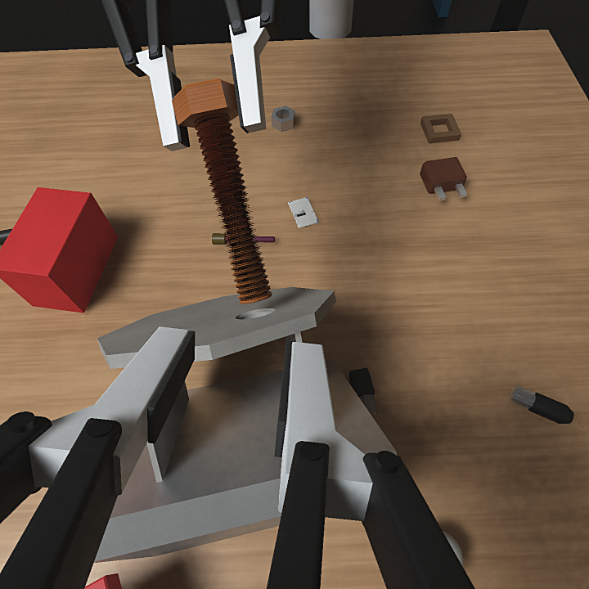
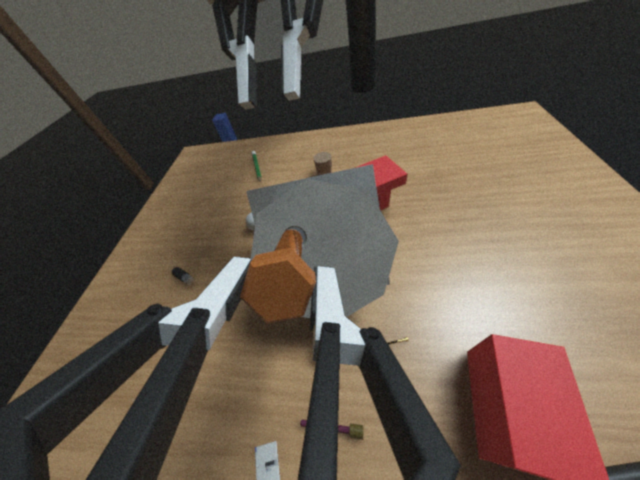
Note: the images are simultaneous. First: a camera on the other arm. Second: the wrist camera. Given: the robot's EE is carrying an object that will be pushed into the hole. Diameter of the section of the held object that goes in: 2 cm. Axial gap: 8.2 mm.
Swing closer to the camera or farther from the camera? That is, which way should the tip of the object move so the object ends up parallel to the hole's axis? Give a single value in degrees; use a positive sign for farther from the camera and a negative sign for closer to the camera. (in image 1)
0

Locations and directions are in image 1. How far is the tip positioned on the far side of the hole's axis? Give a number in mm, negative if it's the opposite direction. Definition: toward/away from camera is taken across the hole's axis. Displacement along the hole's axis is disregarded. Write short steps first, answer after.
Image 1: tip at [256, 299], hole at [255, 313]
Image 2: tip at [291, 239], hole at [294, 237]
Let g be the gap along the axis, d the offset away from image 1's camera, and s the offset to the right in image 1
s ≈ 1.9 mm
In image 1 it looks 7.9 mm out along the axis: 0.98 g + 0.19 d = 7.9
In image 2 it looks 2.4 mm out along the axis: 0.23 g + 0.8 d + 0.55 s = 2.4
Solving: g = 8.2 mm, d = -0.7 mm
So: -0.7

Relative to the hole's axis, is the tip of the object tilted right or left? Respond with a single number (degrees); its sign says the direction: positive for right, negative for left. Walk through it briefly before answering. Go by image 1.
Tip at [256, 299]
50 mm back along its center line: [234, 212]
If it were straight, that would be at [238, 211]
The difference has a component of 4.0 px left
At about 1.82 px/mm, that's 4.0 / 1.82 = 2.2 mm
Its back end leans asin(2.2 / 50) = 3° that way, so its tip points right
So: 3
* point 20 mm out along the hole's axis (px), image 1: [248, 279]
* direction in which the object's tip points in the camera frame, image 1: [0.22, 0.96, 0.17]
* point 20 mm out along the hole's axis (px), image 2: [292, 242]
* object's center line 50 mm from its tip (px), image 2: [287, 253]
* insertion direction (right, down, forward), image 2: [0.01, -0.22, 0.97]
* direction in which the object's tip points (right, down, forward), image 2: [-0.03, -0.21, 0.98]
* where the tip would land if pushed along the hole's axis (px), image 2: [292, 237]
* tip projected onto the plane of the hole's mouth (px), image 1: [258, 313]

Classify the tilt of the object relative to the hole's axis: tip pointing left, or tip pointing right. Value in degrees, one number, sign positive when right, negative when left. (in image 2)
-2
